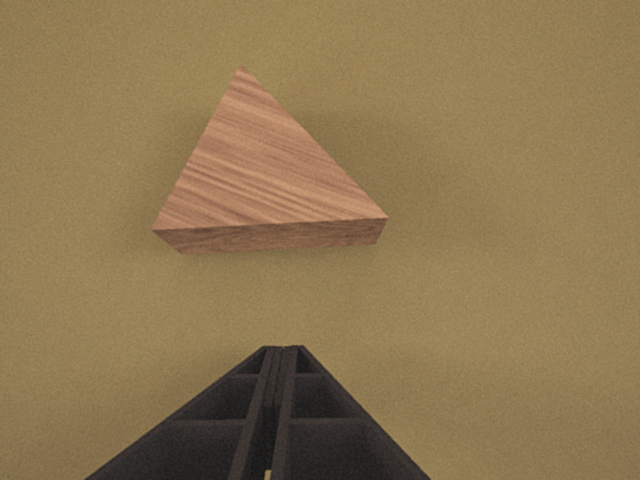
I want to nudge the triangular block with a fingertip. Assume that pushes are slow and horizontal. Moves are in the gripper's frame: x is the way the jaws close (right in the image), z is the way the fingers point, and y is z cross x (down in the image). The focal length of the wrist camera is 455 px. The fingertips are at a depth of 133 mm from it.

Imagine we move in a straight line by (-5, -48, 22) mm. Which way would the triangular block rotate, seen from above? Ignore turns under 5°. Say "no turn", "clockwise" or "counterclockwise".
no turn

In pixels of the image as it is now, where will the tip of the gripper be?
(268, 201)

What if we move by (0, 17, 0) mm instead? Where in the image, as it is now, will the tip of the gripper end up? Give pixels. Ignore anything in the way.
(285, 424)

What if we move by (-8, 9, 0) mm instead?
(257, 399)

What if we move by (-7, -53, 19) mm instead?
(260, 186)

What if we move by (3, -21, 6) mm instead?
(293, 296)
